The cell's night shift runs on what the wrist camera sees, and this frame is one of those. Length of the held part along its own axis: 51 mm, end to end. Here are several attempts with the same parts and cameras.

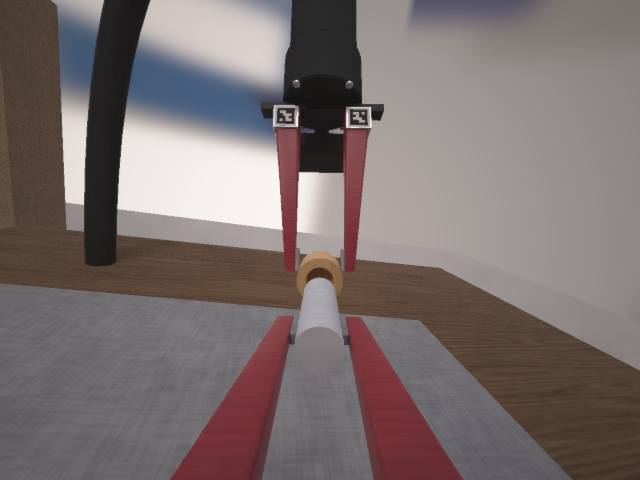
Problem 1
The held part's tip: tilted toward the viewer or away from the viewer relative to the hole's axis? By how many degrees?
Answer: 0.0°
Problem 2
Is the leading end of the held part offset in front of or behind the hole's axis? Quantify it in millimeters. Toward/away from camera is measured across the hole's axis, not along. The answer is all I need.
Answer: 0.0 mm
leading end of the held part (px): [319, 292]
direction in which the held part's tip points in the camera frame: [0.00, -0.15, 0.99]

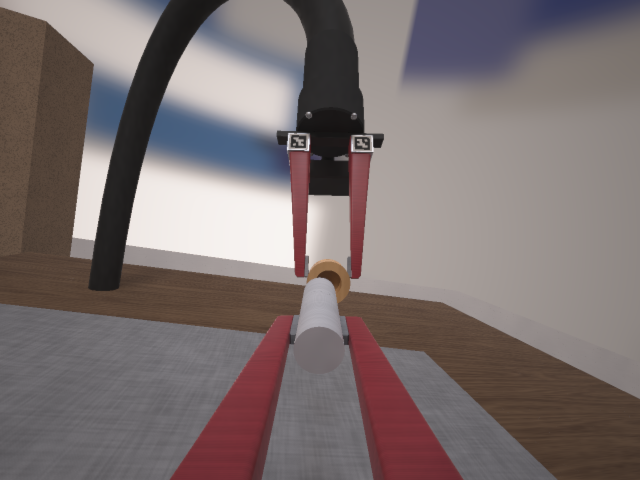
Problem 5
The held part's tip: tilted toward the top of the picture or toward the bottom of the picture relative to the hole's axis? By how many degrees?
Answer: up, 8.7°
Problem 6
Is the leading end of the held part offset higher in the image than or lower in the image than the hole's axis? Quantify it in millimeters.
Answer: 0.0 mm
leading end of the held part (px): [319, 292]
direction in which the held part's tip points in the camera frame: [0.00, -0.15, 0.99]

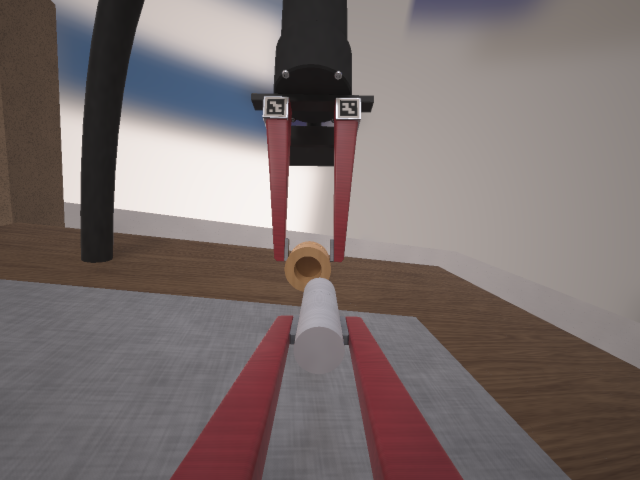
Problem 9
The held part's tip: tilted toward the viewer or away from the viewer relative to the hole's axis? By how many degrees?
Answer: 0.0°
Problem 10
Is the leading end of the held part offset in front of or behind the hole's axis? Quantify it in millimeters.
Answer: behind, 5.7 mm
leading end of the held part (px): [319, 292]
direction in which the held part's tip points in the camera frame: [0.00, -0.15, 0.99]

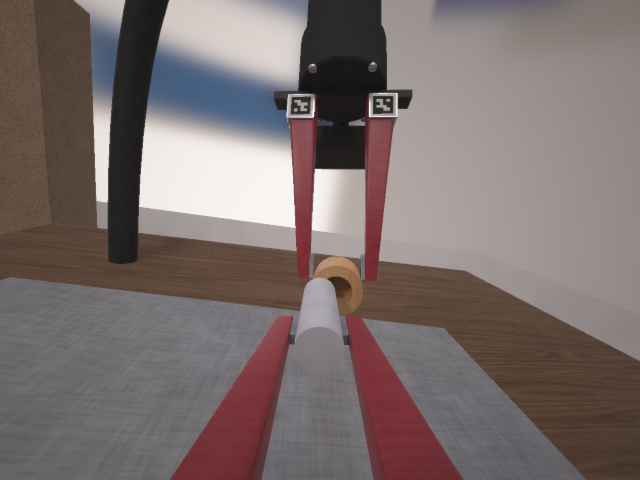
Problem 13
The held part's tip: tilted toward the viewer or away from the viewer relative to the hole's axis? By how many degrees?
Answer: away, 0.7°
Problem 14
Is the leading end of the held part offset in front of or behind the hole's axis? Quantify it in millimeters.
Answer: behind, 1.2 mm
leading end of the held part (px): [319, 292]
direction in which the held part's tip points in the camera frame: [0.00, -0.15, 0.99]

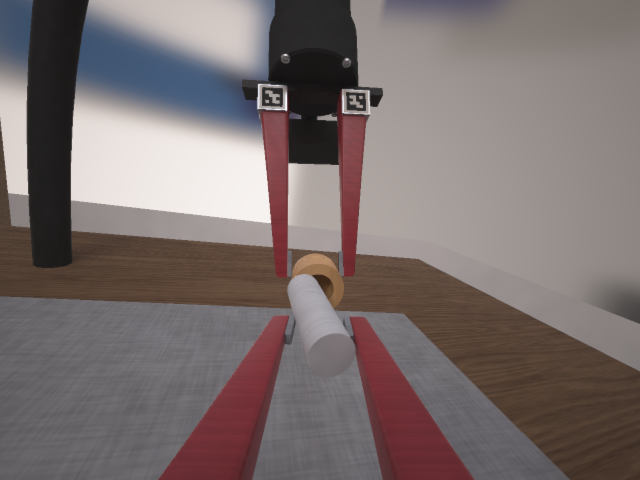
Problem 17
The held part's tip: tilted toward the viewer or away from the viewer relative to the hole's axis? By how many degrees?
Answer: toward, 4.4°
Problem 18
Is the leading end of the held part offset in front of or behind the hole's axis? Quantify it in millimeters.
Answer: in front, 2.1 mm
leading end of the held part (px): [303, 289]
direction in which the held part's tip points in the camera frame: [-0.25, -0.24, 0.94]

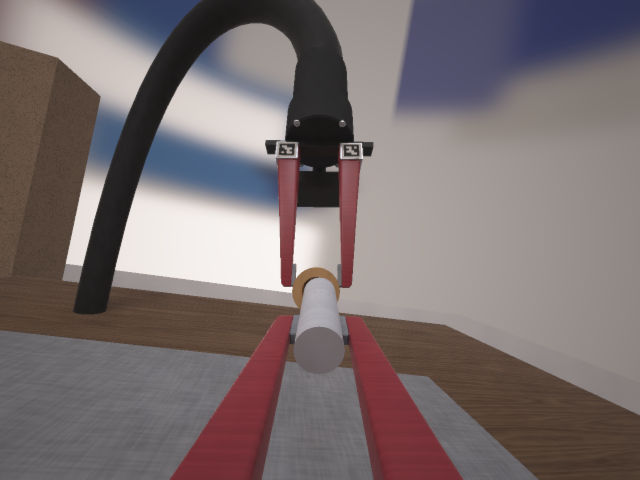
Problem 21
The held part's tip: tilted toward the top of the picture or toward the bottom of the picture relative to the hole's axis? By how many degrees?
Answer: up, 14.3°
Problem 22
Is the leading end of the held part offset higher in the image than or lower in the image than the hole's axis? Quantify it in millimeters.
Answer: higher, 0.8 mm
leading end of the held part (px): [319, 292]
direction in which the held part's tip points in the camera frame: [0.00, -0.15, 0.99]

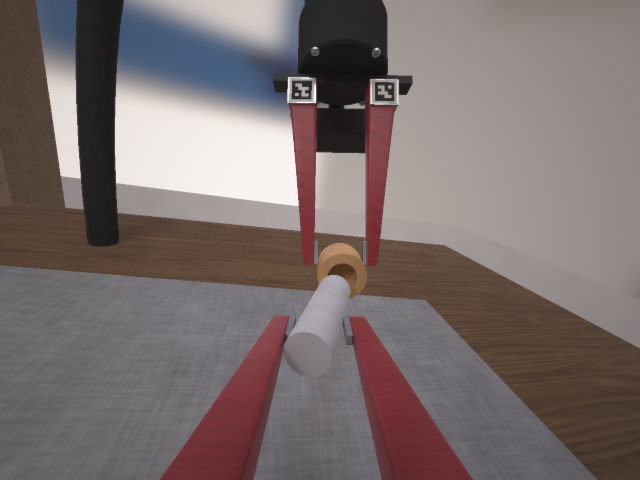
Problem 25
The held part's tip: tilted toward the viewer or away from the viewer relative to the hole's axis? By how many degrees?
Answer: away, 3.8°
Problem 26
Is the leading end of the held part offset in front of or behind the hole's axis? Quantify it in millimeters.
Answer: behind, 0.9 mm
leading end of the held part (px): [334, 289]
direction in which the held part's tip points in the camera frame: [0.22, -0.22, 0.95]

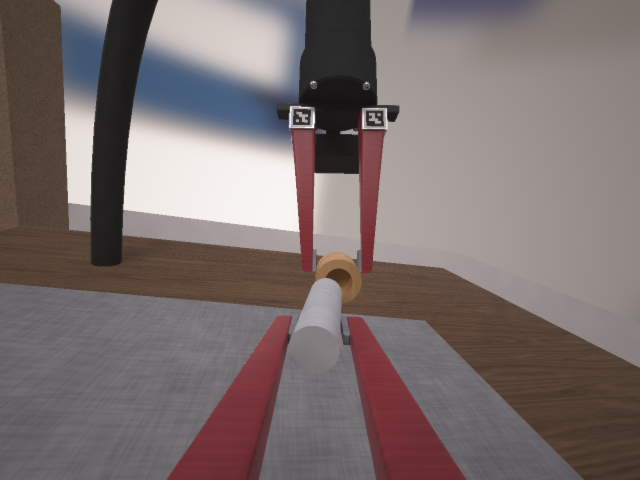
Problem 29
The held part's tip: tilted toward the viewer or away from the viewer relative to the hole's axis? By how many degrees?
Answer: away, 1.3°
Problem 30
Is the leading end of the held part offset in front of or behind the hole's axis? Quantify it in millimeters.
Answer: in front, 1.6 mm
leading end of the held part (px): [326, 293]
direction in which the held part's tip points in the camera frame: [0.10, -0.14, 0.99]
